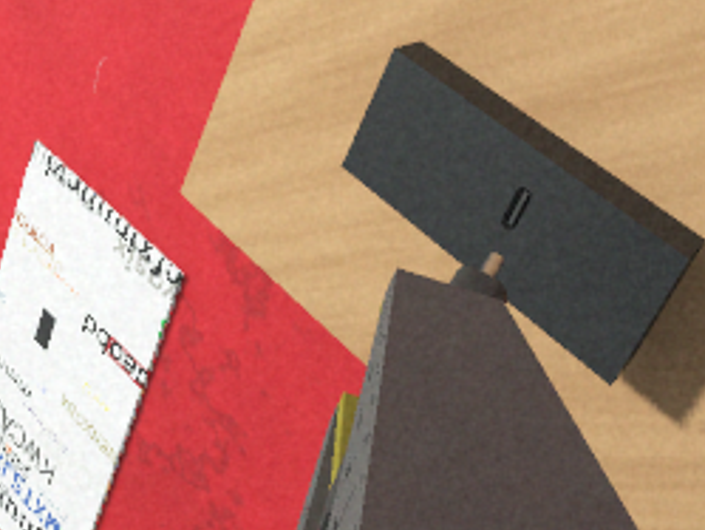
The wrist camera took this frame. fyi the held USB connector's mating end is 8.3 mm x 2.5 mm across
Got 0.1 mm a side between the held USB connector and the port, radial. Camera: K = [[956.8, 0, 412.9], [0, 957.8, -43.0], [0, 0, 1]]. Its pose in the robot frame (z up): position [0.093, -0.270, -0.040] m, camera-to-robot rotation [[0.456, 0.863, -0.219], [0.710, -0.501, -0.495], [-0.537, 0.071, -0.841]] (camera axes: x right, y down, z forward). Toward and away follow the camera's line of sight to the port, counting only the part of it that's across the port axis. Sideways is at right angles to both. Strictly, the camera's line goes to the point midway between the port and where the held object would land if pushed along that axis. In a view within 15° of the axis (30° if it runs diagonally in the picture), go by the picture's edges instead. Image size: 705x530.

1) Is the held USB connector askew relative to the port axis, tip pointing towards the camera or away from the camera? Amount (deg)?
0.5° away
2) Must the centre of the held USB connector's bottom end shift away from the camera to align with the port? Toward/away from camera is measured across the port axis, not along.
yes
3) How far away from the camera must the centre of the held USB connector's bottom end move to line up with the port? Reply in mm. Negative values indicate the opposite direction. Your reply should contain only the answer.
2.4
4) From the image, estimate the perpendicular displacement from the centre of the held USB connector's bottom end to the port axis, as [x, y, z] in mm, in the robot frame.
[-5.4, -3.2, 0.0]
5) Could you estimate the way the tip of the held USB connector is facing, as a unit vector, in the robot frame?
[-0.25, -0.04, -0.97]
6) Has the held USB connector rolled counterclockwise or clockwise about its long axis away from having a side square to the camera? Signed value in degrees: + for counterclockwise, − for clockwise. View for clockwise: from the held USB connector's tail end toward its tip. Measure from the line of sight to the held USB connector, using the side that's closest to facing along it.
3.7
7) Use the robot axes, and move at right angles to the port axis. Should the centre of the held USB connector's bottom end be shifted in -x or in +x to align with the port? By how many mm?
5.4 mm -x
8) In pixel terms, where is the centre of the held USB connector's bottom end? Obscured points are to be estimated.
(489, 274)
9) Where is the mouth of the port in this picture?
(516, 209)
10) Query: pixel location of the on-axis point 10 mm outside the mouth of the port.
(487, 227)
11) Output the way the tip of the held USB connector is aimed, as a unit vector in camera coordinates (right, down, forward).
[0.38, -0.26, 0.89]
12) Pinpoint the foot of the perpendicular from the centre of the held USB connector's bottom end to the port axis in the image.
(456, 248)
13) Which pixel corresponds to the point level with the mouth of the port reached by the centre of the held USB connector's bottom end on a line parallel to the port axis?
(546, 232)
